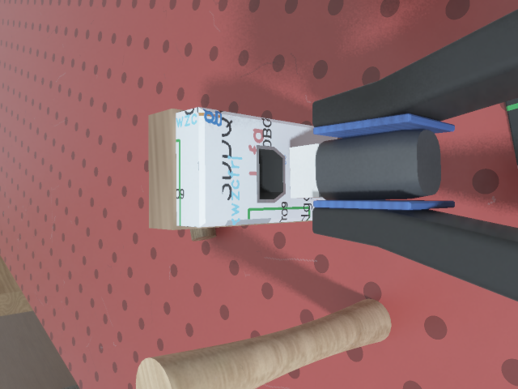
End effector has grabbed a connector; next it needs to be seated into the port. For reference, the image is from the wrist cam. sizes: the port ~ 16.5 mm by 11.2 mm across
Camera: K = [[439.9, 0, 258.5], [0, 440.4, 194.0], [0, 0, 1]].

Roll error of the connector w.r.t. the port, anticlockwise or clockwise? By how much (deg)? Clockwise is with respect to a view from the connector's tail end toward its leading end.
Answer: 0°

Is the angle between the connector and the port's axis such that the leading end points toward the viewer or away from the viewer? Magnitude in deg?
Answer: toward, 1°

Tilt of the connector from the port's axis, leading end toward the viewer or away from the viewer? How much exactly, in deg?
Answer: toward, 1°

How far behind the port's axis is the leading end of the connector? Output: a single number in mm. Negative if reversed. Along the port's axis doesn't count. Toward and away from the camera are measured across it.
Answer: 4.1

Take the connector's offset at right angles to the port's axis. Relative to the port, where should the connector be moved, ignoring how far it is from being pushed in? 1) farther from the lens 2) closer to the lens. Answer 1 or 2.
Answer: 2
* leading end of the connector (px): (300, 173)
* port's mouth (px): (271, 174)
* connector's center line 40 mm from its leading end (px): (418, 163)
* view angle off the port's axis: 45°
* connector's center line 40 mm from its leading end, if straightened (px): (417, 166)
